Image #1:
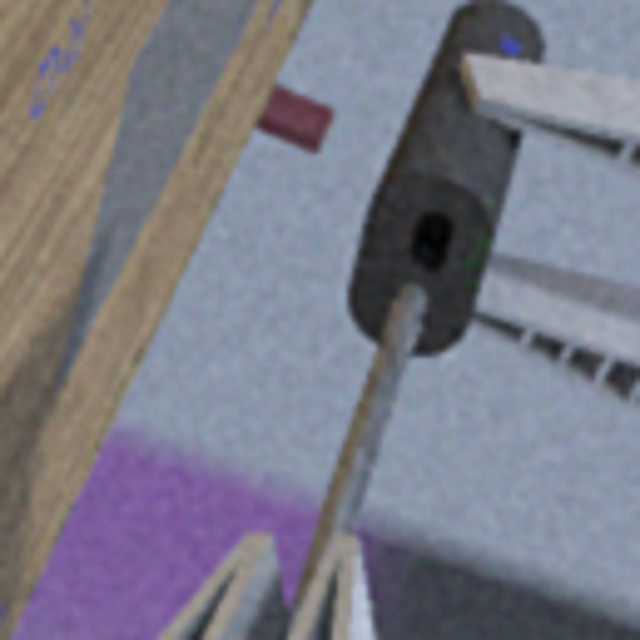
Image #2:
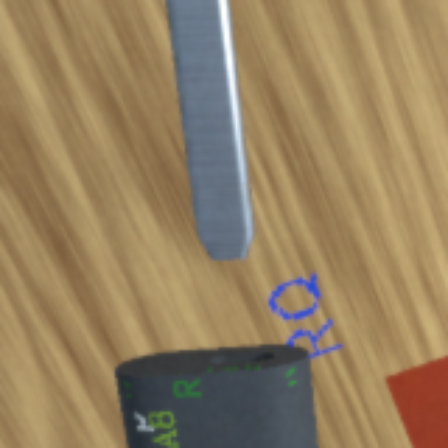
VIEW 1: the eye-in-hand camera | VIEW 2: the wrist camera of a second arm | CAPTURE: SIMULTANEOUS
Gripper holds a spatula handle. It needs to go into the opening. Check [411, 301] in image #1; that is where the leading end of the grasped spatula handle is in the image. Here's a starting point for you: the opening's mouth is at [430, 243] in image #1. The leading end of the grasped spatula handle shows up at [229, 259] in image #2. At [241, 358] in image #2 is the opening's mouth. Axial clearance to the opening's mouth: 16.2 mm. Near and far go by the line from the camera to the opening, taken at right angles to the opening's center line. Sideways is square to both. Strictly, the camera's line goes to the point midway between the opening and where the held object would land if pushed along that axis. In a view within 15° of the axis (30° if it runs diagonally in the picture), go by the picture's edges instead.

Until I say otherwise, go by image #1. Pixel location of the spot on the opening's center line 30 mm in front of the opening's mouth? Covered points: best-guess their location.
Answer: [392, 355]
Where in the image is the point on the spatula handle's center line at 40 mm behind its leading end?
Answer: [350, 480]
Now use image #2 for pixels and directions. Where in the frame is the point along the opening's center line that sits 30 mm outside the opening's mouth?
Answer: [218, 169]
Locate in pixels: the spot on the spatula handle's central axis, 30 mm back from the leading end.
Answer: [204, 55]
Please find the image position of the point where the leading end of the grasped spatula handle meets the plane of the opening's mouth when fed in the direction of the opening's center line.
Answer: [241, 358]
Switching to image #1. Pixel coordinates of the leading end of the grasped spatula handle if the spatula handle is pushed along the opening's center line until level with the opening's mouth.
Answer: [430, 244]
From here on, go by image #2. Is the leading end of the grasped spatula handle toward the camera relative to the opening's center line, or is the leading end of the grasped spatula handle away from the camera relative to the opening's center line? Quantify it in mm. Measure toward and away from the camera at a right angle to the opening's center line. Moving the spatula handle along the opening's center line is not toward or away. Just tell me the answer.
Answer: 0.0 mm
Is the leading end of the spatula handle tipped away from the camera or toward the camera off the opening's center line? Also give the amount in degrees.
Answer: 0 deg
